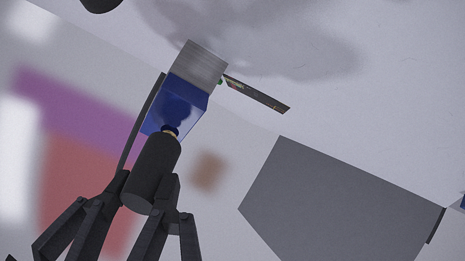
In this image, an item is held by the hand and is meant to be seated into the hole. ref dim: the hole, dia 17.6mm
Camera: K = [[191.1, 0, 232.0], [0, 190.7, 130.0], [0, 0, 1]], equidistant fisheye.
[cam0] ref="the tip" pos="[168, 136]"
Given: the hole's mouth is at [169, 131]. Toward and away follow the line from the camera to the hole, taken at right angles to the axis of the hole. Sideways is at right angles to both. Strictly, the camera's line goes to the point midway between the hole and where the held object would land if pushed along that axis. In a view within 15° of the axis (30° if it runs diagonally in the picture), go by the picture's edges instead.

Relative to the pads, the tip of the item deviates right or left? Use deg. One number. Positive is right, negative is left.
+3.1
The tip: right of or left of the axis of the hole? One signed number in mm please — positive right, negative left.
+0.8
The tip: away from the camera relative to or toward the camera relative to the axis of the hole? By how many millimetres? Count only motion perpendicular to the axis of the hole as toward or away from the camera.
Toward, 2.8 mm
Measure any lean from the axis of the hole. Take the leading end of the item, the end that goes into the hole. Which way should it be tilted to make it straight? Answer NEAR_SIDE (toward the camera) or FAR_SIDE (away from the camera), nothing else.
NEAR_SIDE
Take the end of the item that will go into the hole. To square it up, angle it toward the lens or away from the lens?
Toward the lens
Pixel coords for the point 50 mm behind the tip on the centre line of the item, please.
[147, 180]
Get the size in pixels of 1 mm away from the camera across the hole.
0.7
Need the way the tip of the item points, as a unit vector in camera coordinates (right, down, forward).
[0.05, -0.58, 0.82]
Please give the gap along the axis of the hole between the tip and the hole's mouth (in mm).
8.8 mm
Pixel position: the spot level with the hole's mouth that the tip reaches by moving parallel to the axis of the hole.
[171, 129]
